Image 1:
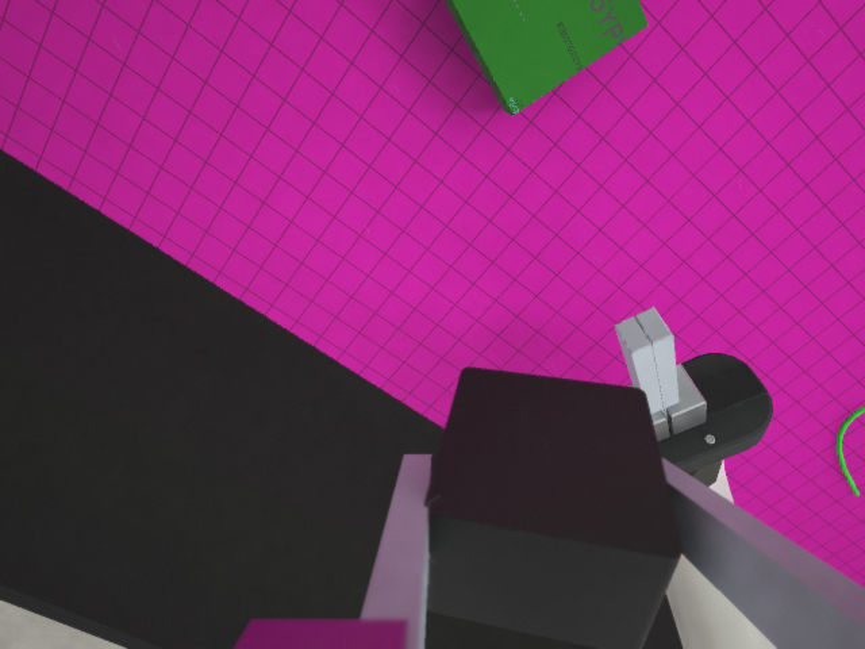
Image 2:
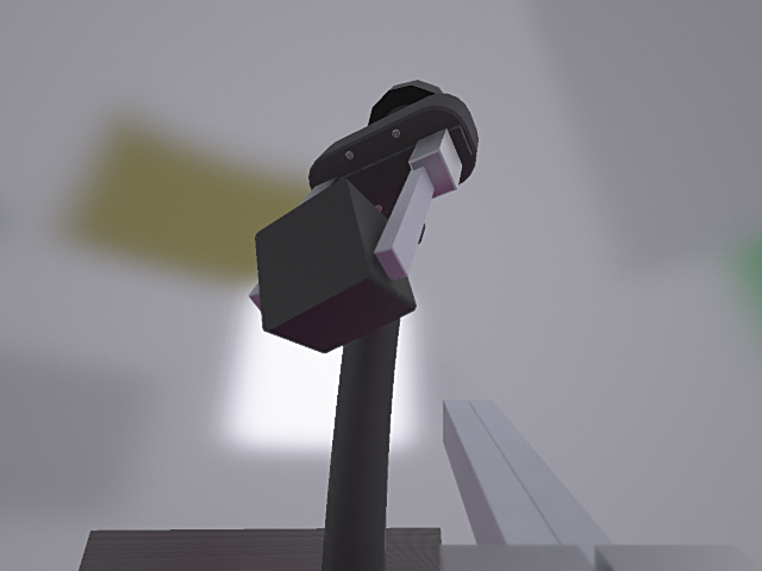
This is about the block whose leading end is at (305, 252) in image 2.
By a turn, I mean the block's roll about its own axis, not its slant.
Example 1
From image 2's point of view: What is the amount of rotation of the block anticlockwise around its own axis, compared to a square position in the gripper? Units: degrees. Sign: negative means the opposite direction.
12
